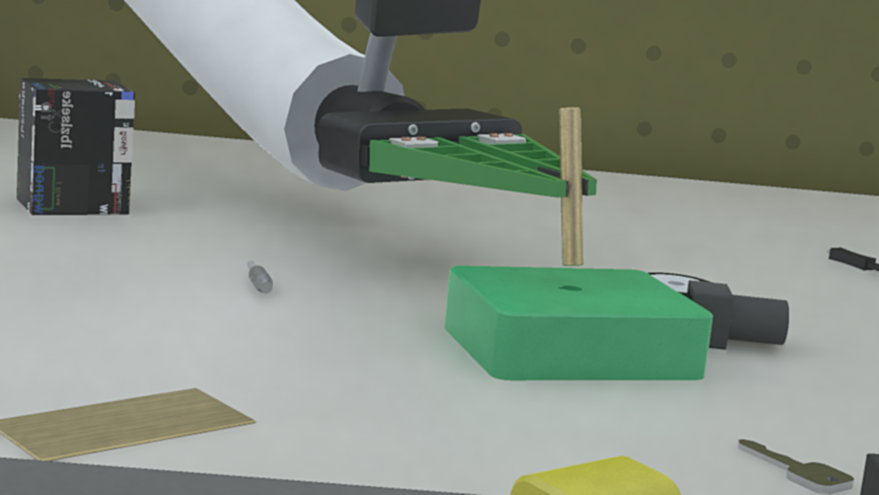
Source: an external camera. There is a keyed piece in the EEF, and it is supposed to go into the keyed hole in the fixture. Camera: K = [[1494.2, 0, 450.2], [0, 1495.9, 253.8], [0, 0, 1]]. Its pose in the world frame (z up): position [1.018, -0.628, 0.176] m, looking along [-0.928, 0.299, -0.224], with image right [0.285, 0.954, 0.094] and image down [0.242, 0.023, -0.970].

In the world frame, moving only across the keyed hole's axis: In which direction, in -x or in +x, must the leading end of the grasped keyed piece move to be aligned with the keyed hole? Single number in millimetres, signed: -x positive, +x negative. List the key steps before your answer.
Move right ≈ 0.1 mm, along [0.39, 0.92, 0.00]
Move away from the camera ≈ -0.2 mm, along [-0.92, 0.39, 0.00]
x: 0.1 × 0.39 + -0.2 × -0.92 = 0.2 mm
=> -0.2
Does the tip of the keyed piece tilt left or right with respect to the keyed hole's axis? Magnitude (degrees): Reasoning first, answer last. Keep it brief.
Tip at (574, 265)
50 mm back along its center line: (571, 145)
If it were straight, that would be at (588, 146)
The difference has a component of 16.4 px left
At about 2.43 px/mm, that's 16.4 / 2.43 = 6.7 mm
Its tail end leans asin(6.7 / 50) = 8° that way, so its tip points right
=> Right, 8 degrees
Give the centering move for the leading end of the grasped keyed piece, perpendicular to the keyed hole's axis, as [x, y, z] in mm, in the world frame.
[0.3, 0.0, 0.0]
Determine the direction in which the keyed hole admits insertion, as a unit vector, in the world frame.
[0.00, 0.00, -1.00]
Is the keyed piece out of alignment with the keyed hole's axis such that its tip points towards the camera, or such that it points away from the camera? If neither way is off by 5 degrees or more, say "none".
Towards
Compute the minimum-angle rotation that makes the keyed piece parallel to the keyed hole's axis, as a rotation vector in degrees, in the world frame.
[-3, 13, 0]
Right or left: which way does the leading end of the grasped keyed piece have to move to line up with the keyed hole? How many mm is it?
Right, 0.1 mm
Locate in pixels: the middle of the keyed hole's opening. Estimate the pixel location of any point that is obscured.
(571, 288)
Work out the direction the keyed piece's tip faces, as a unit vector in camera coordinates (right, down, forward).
[0.02, 1.00, 0.03]
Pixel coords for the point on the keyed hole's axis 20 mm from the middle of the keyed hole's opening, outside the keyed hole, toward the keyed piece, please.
(577, 241)
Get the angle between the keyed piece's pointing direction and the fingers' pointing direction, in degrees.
80 degrees
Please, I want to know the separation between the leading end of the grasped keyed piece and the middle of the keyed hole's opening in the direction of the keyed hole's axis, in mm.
9.8 mm
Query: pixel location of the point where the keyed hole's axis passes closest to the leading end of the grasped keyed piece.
(574, 265)
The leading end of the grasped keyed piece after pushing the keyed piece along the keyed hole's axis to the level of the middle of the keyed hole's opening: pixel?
(571, 288)
